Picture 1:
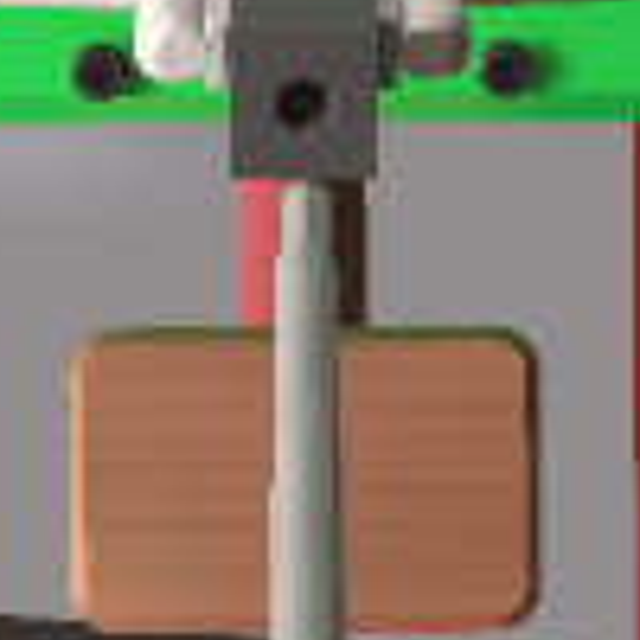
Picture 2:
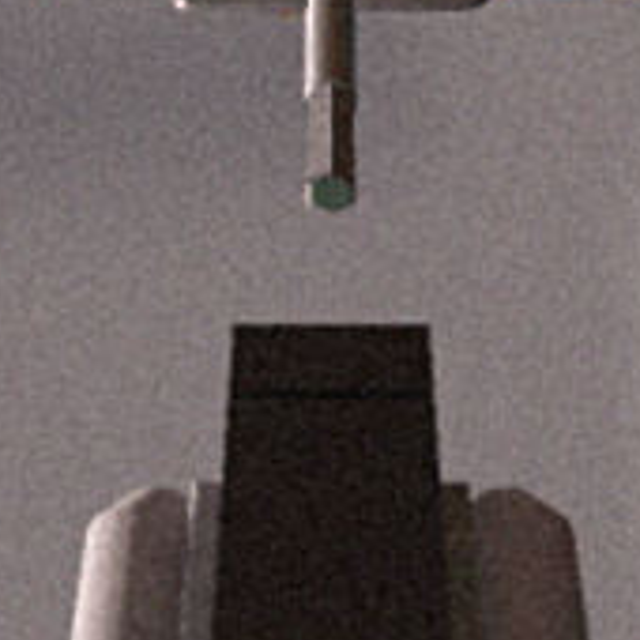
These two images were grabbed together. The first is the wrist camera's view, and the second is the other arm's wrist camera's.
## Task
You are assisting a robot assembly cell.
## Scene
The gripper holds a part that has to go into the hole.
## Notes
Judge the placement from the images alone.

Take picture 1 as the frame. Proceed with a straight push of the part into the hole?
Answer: Yes. It's lined up and straight, so guide it straight in.
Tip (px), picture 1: [304, 204]
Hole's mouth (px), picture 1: [303, 105]
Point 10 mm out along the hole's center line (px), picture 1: [304, 158]
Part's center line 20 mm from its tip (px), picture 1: [306, 339]
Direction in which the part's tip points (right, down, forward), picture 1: [0.00, -0.47, 0.88]
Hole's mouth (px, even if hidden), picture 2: [331, 401]
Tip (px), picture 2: [331, 194]
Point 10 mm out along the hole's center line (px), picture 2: [331, 278]
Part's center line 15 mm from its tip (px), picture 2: [331, 62]
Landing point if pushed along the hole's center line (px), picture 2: [331, 401]
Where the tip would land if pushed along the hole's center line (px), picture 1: [303, 105]
